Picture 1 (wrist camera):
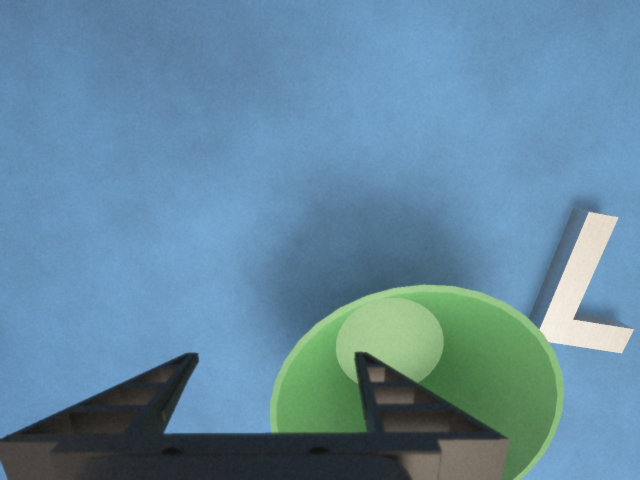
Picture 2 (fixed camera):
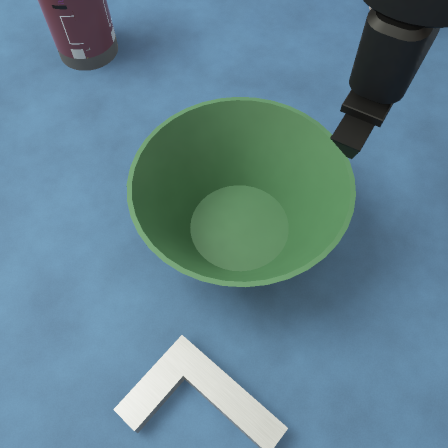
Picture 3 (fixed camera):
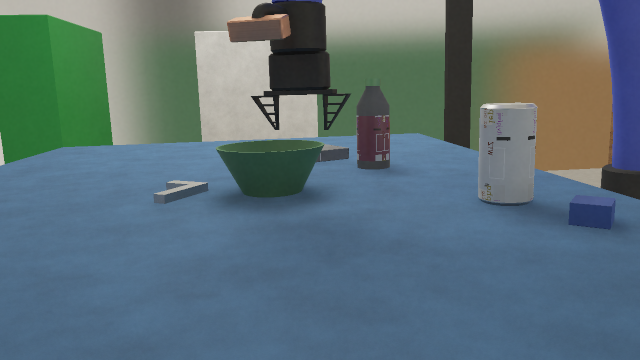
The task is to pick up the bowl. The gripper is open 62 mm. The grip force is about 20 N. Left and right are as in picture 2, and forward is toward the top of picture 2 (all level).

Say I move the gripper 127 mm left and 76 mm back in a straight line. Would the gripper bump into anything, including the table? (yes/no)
no
